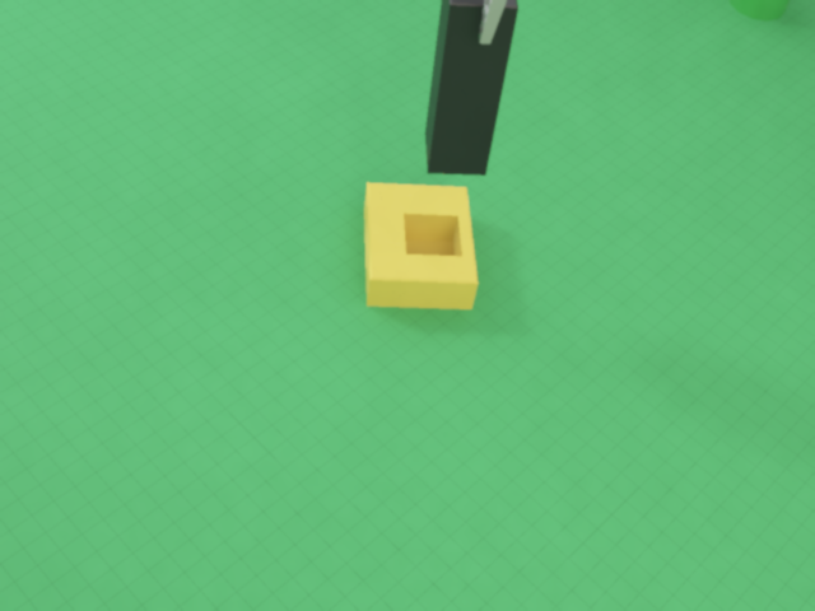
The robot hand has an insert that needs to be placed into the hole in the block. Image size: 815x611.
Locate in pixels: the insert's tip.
(454, 155)
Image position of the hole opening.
(432, 234)
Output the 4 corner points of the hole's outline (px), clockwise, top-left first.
(403, 213), (458, 215), (462, 256), (406, 254)
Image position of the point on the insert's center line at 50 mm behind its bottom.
(466, 82)
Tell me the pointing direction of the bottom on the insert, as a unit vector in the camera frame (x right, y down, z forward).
[-0.08, 0.62, 0.78]
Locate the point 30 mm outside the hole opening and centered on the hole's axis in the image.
(439, 198)
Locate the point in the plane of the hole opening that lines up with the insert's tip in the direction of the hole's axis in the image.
(439, 235)
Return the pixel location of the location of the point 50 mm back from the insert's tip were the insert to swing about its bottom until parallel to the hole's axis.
(468, 81)
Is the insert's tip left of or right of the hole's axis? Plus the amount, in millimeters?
right, 4 mm
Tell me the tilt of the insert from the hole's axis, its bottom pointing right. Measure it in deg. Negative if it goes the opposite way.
+1
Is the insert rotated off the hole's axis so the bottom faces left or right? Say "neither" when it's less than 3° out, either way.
neither
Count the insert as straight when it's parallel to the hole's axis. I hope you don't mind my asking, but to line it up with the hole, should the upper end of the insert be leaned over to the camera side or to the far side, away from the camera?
Far side
